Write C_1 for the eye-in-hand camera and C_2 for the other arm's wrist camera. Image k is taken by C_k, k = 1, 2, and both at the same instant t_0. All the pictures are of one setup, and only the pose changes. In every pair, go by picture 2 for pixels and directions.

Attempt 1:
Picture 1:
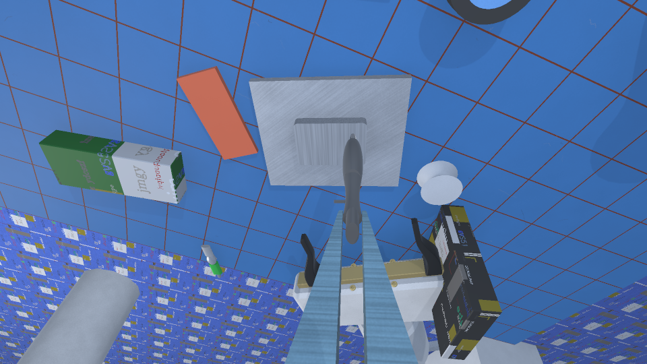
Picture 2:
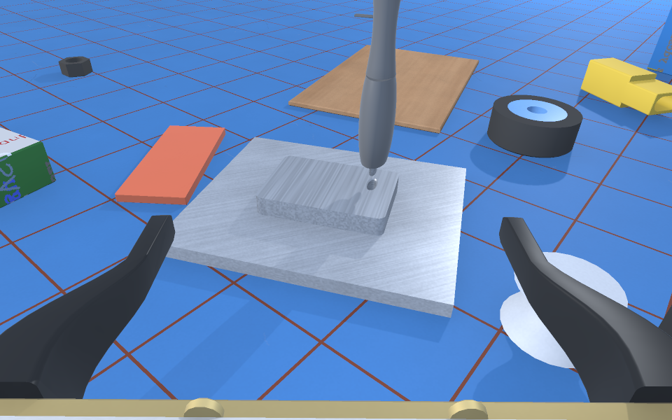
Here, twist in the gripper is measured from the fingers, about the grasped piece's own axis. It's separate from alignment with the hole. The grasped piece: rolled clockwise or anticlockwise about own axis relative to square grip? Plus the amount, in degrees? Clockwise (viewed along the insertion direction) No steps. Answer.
0°
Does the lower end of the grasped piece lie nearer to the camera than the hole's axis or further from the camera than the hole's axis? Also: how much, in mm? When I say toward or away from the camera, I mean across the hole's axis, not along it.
0.0 mm
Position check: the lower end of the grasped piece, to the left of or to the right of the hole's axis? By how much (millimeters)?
0.0 mm
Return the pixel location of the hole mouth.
(371, 184)
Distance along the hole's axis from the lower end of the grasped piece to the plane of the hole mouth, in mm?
5.4 mm

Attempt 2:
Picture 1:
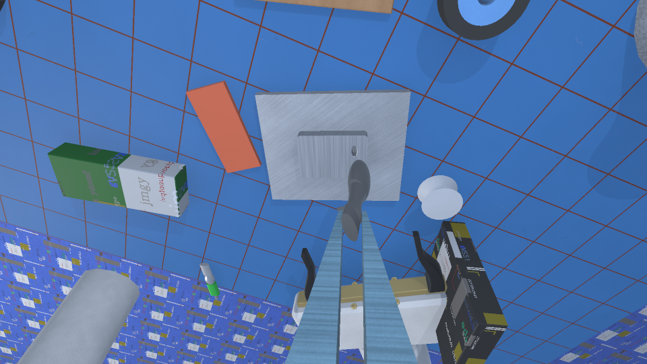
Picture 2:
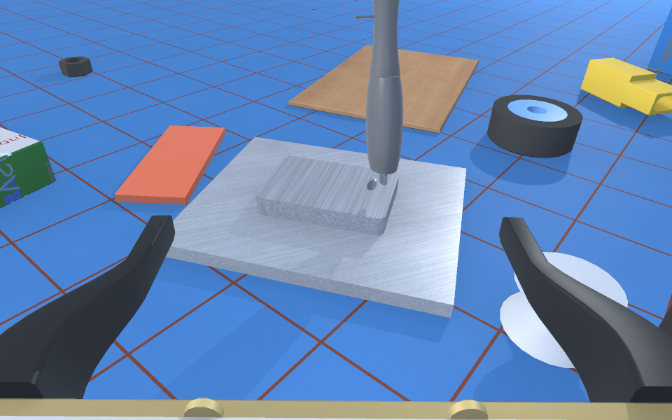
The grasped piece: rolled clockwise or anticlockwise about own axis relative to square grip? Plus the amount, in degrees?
Anticlockwise, 19°
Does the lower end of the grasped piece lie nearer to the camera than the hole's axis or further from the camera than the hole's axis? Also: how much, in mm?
Nearer, 9.3 mm
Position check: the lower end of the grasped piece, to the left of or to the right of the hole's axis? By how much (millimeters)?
Right, 4.0 mm
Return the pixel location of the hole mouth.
(371, 184)
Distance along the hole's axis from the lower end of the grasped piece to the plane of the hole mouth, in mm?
6.8 mm
